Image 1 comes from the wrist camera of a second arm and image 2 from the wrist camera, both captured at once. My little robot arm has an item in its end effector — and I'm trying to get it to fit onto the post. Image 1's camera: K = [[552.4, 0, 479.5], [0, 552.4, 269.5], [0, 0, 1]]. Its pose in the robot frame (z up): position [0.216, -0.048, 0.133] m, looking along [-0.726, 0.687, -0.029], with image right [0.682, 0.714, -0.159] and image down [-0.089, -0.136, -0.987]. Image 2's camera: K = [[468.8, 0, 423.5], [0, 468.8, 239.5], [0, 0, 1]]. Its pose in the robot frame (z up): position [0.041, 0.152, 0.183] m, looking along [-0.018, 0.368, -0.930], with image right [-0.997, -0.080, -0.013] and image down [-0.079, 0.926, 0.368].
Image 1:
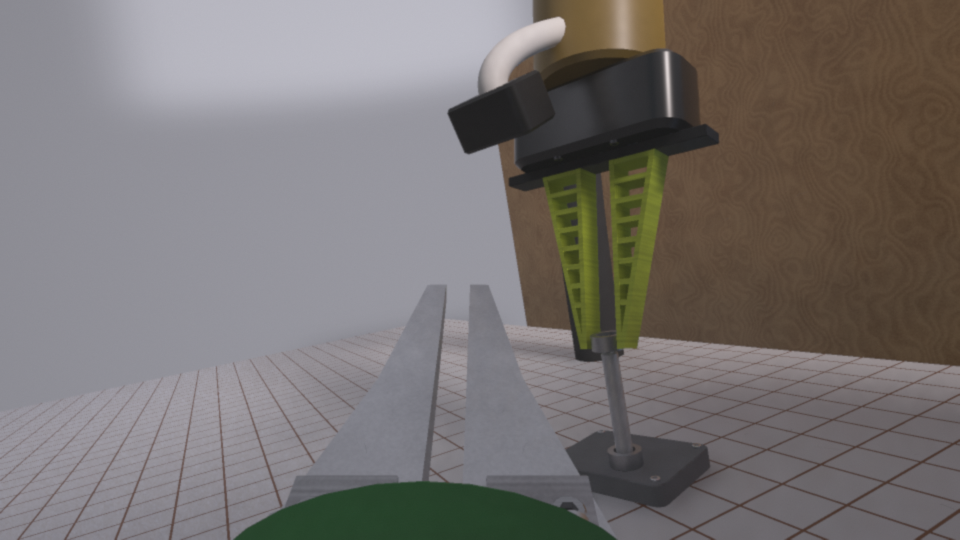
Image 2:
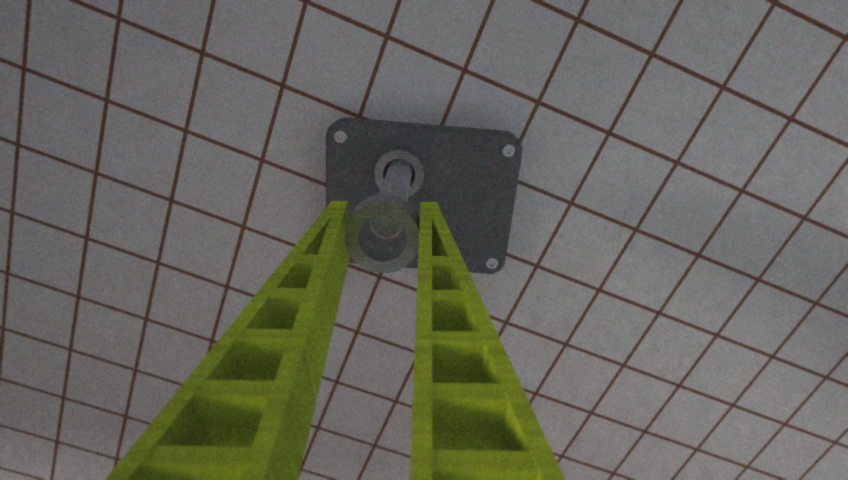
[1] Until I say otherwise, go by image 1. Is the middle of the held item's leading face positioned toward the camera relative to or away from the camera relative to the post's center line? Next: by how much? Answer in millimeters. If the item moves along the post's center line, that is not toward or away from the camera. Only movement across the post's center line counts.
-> 0 mm
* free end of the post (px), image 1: (609, 351)
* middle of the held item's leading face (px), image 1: (609, 349)
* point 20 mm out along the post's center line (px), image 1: (603, 313)
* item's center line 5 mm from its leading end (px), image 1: (607, 339)
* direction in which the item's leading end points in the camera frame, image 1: [0.16, 0.99, 0.03]
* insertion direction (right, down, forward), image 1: [0.16, 0.99, 0.03]
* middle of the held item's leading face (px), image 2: (385, 227)
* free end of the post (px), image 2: (386, 224)
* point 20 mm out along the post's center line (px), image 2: (377, 256)
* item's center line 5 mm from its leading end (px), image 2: (383, 234)
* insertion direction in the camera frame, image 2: [0.01, -0.37, 0.93]
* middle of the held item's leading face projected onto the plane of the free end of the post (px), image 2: (385, 225)
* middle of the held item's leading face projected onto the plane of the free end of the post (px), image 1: (609, 351)
